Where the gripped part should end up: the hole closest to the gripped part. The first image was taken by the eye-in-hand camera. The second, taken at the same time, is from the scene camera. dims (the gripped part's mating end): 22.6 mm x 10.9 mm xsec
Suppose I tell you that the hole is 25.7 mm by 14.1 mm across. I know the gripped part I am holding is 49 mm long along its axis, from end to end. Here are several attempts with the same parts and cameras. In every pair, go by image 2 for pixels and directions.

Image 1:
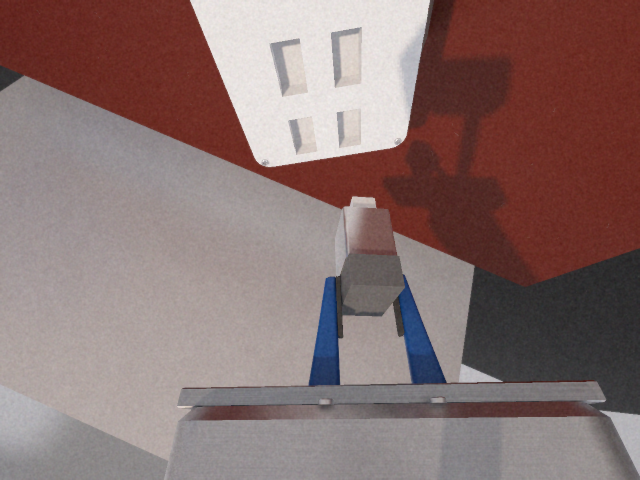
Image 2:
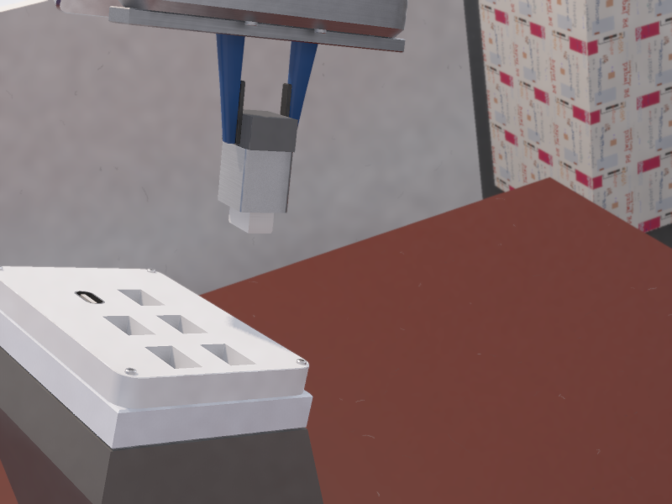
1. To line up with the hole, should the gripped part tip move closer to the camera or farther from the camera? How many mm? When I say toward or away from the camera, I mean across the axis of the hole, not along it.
5.7 mm farther
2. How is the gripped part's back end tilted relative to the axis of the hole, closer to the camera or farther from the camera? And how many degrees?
0 degrees
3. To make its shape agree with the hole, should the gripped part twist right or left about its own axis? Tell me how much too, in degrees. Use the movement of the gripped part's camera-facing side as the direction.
12 degrees right
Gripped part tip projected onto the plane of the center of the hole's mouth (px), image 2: (224, 357)

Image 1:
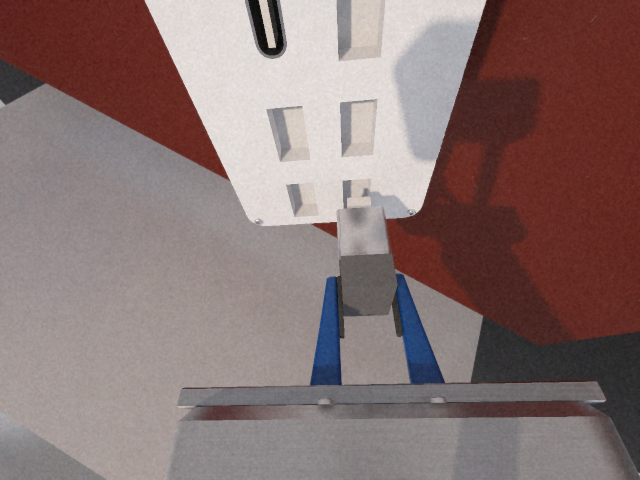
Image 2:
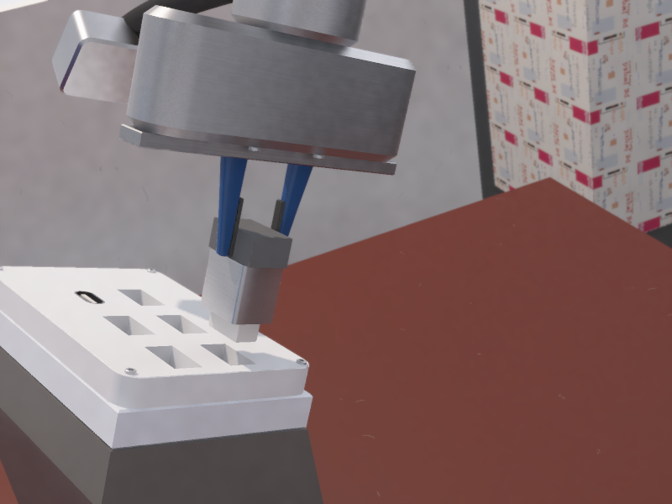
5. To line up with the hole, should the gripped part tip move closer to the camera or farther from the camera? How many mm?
0.0 mm
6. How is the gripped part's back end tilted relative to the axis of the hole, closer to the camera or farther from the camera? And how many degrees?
0 degrees
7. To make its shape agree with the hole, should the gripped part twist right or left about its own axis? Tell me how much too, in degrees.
0 degrees
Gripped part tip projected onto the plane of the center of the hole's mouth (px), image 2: (227, 354)

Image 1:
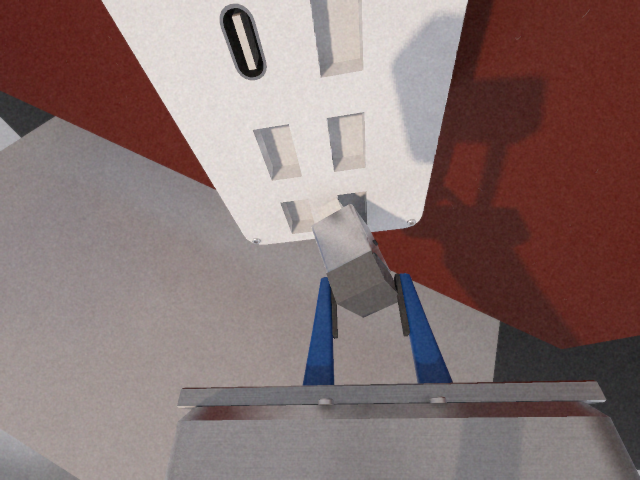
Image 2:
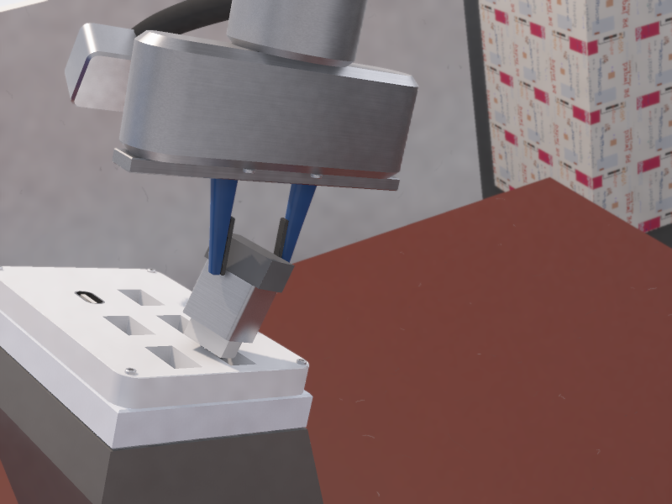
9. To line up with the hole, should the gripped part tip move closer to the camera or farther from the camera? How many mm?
3.0 mm farther
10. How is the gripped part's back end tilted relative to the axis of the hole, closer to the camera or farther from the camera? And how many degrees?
5 degrees farther
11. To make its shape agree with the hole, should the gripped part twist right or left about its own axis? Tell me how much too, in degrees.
19 degrees left
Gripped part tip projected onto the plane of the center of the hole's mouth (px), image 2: (207, 352)

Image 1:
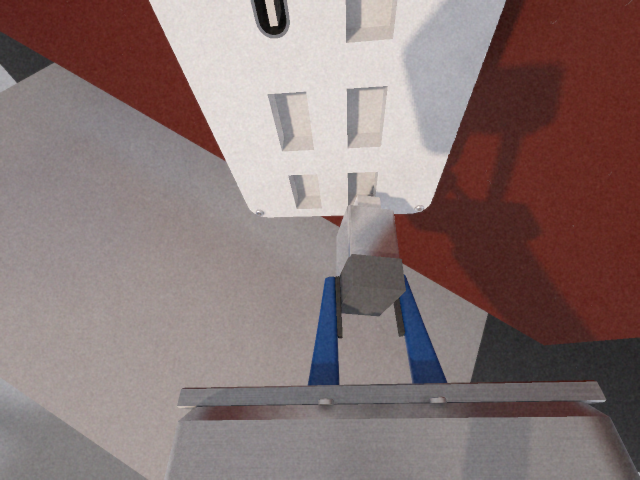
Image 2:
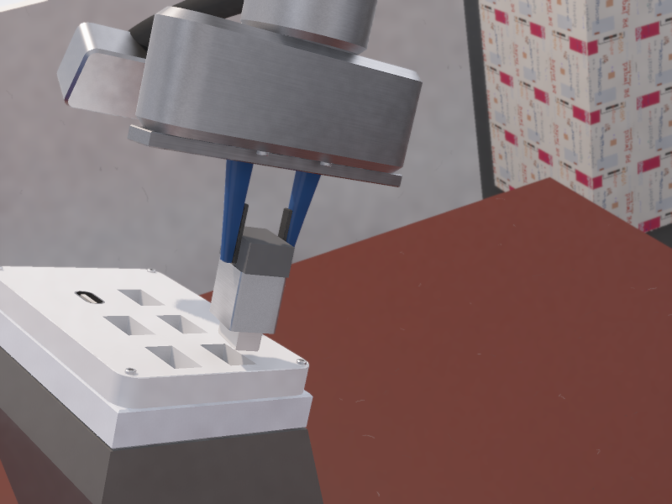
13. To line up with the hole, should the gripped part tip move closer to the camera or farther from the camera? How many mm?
4.3 mm farther
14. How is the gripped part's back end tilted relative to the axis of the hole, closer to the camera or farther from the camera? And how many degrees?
0 degrees
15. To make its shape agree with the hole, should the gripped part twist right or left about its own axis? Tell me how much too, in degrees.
13 degrees right
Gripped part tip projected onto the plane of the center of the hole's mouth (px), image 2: (234, 358)
